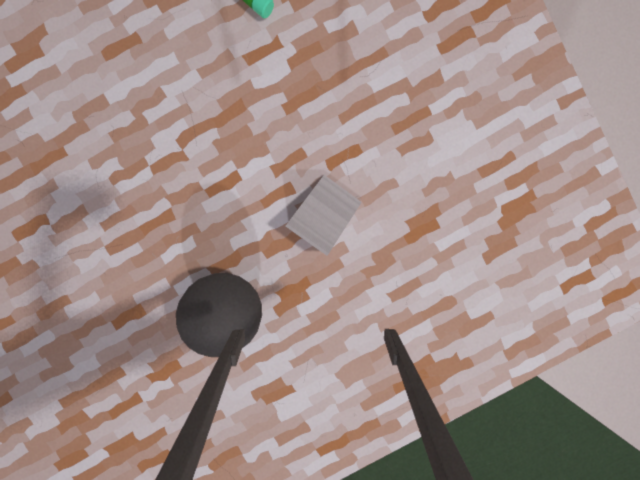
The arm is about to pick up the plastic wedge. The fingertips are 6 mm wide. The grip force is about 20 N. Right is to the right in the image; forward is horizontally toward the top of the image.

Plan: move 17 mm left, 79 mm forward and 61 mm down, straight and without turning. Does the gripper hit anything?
No.

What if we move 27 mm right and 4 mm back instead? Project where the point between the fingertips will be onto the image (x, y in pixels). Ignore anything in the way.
[370, 341]

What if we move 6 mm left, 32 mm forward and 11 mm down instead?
[301, 263]

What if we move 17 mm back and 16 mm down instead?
[314, 352]
